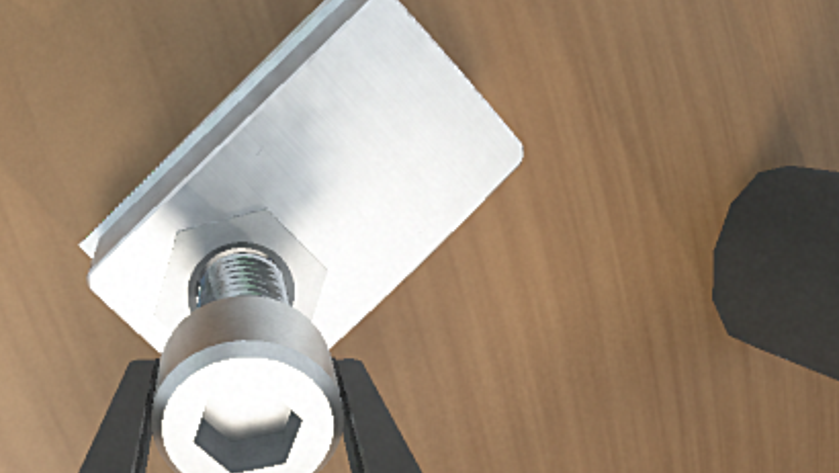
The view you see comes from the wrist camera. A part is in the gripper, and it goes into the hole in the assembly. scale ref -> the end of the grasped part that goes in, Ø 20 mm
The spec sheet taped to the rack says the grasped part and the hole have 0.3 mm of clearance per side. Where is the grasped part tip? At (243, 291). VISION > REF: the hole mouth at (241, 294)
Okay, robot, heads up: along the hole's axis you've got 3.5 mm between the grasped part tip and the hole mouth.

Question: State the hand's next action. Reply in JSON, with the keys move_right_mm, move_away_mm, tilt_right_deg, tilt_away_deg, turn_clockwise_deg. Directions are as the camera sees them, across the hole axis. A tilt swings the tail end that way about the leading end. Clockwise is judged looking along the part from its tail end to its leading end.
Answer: {"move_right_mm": -0.5, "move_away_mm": 1.7, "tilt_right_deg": 5, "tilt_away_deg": -3, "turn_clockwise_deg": 0}
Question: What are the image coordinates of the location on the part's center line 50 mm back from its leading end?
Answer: (247, 411)
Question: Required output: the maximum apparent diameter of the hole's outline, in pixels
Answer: 91 px
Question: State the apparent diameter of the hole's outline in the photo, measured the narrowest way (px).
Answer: 84 px
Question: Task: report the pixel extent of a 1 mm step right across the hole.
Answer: 4.4
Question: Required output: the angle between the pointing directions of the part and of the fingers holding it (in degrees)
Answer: 0°
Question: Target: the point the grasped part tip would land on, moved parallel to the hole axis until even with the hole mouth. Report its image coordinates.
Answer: (241, 286)
